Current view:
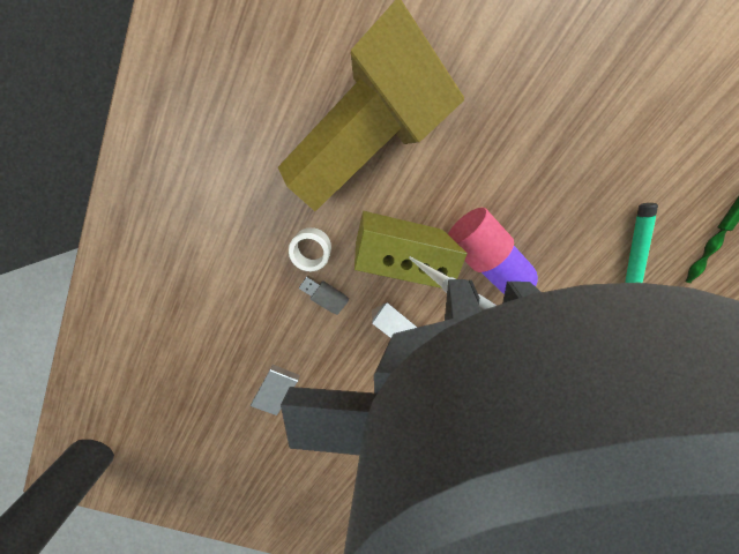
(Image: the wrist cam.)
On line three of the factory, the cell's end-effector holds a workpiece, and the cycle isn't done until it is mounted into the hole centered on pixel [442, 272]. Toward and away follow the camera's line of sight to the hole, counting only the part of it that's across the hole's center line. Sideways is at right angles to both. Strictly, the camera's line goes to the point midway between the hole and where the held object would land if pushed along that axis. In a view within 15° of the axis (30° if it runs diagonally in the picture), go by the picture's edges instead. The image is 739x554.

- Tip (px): [410, 257]
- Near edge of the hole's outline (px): [439, 267]
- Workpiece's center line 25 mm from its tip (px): [431, 272]
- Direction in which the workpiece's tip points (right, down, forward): [-0.30, -0.35, 0.89]
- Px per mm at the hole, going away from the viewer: 1.5
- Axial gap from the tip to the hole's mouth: 1.9 mm
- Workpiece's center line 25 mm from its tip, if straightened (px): [418, 275]
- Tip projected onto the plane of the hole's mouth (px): [409, 256]

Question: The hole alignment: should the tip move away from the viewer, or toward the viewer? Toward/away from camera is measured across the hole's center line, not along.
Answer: Away

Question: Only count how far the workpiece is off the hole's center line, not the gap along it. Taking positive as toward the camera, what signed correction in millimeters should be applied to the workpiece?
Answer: -18.7 mm

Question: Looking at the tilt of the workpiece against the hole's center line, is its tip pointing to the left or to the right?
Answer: Left
